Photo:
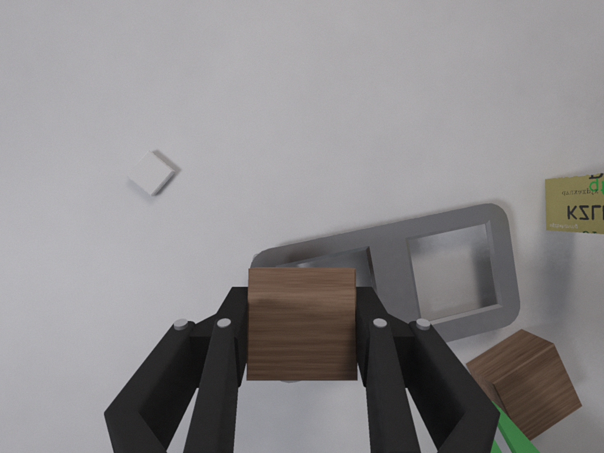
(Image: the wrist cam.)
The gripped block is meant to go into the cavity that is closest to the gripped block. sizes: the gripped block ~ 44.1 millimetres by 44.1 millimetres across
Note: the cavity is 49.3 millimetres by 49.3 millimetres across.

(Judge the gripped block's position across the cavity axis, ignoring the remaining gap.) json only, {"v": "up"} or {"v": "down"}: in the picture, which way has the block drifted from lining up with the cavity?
{"v": "up"}

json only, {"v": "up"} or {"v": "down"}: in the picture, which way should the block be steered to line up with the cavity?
{"v": "down"}

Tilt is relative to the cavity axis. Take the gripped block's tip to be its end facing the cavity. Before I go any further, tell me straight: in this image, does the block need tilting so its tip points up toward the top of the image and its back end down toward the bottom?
Yes

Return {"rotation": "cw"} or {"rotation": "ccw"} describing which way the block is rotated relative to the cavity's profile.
{"rotation": "cw"}

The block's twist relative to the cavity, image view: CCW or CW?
CW

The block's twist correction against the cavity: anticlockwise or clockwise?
The twist correction is anticlockwise.

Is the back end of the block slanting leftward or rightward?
It slants leftward.

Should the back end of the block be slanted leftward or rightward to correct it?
It should be slanted rightward.

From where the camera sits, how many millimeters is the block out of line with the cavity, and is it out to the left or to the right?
20 mm, to the left
